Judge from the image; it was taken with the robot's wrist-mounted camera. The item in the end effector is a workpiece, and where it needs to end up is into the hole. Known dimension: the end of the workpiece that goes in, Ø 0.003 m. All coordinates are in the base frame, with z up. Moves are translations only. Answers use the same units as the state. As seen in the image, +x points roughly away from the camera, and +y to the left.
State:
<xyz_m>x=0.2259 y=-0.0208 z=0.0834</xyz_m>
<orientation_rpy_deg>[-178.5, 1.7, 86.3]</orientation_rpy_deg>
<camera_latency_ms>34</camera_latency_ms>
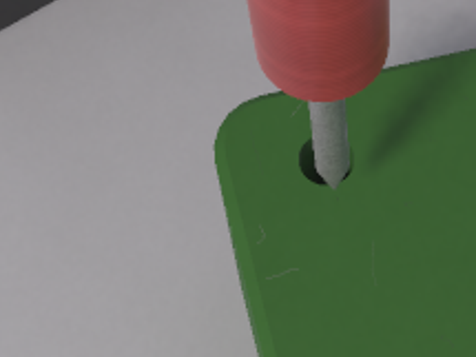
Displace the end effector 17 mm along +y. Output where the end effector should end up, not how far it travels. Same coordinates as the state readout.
x=0.2259 y=-0.0038 z=0.0834

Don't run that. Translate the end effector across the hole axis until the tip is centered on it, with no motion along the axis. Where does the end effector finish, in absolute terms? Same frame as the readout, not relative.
x=0.2309 y=-0.0203 z=0.0834

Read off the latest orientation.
[-178.5, 1.7, 86.3]
